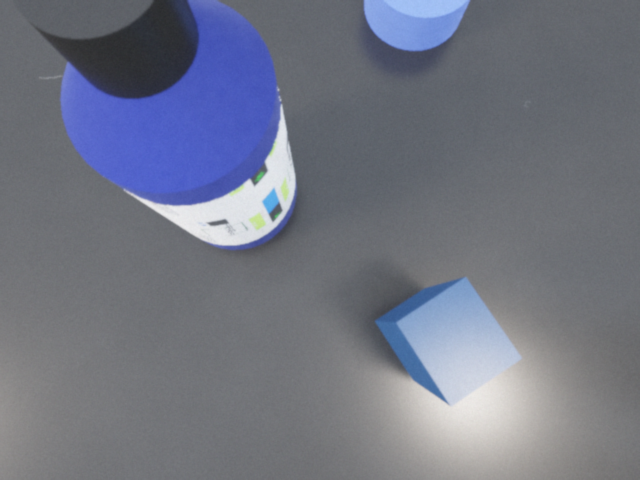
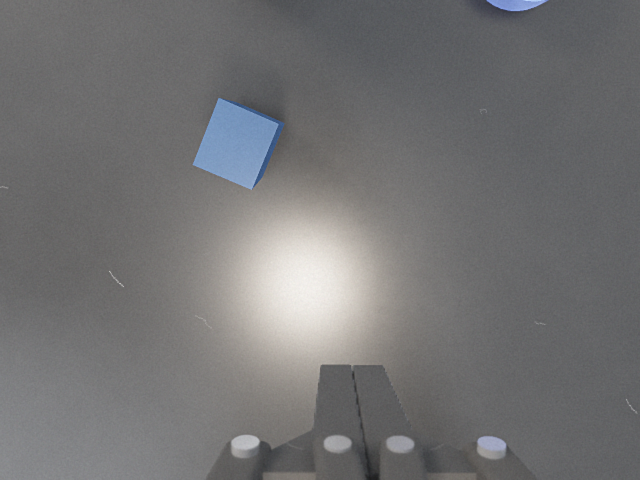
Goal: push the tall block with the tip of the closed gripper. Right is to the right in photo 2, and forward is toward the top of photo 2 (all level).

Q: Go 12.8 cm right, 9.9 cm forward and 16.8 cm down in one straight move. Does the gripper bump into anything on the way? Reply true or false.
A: false
